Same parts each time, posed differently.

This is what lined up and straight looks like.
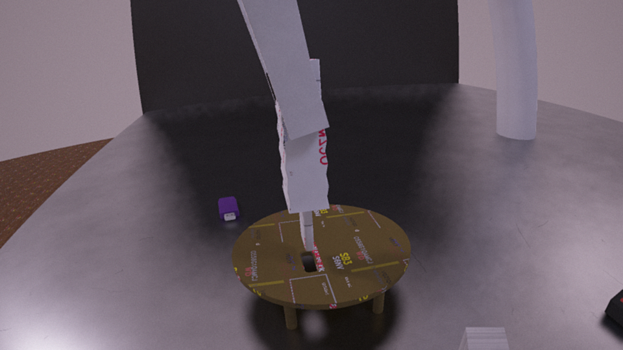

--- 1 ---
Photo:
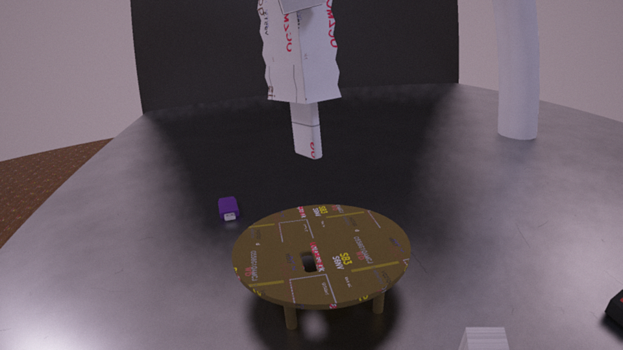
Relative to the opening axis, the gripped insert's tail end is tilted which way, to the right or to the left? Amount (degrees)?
Left, 2°
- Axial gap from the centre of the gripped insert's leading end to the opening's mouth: 52 mm

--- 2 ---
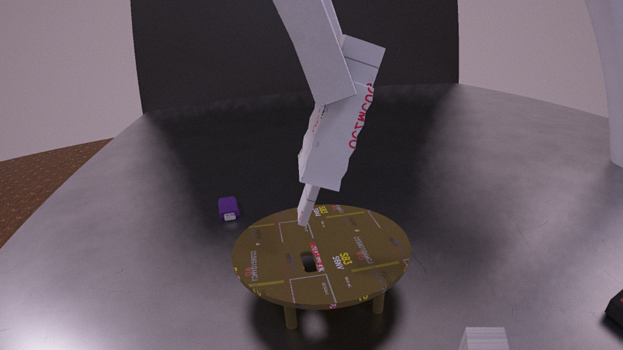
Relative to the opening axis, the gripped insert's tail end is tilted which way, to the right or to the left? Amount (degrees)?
Right, 20°
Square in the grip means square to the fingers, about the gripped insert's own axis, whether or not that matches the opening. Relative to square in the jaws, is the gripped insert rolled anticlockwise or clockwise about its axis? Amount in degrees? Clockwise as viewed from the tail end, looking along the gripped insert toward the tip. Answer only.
Anticlockwise, 18°
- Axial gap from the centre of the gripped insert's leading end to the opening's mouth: 22 mm

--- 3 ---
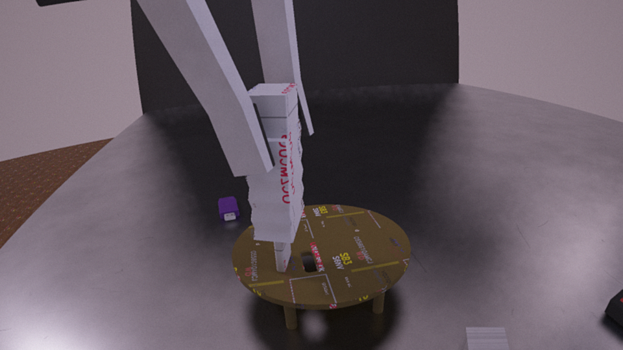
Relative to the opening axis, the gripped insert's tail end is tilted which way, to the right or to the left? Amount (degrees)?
Right, 1°
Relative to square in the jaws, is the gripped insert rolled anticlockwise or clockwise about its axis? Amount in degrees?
Anticlockwise, 13°
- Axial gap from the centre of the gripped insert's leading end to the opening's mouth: 1 mm
